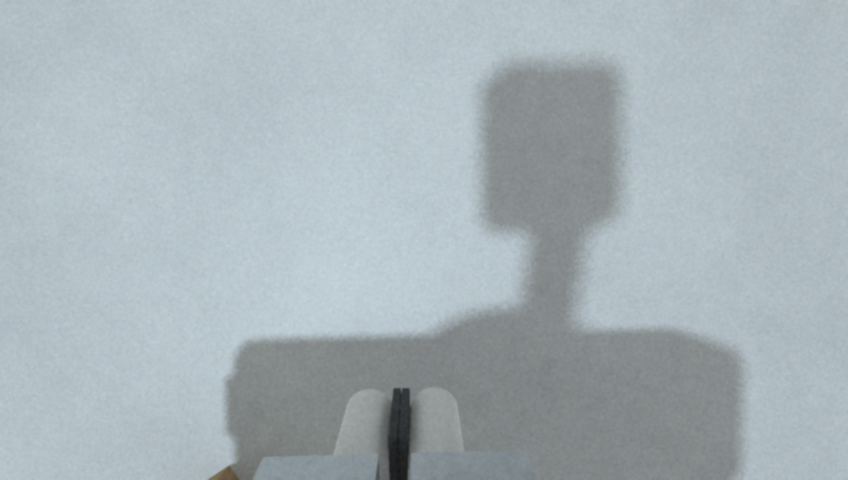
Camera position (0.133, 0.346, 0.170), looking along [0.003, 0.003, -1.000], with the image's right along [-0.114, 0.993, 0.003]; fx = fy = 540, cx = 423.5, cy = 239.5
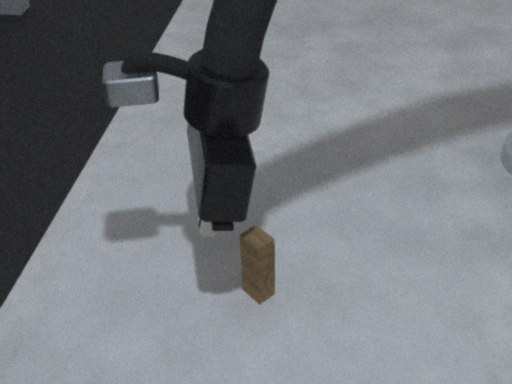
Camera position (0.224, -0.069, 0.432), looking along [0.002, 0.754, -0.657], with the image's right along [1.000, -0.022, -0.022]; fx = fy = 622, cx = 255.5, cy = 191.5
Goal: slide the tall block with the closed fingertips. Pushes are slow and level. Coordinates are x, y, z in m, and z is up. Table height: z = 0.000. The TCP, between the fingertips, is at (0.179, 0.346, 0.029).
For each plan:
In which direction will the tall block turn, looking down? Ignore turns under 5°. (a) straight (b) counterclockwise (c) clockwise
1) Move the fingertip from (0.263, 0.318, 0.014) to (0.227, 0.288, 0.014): c
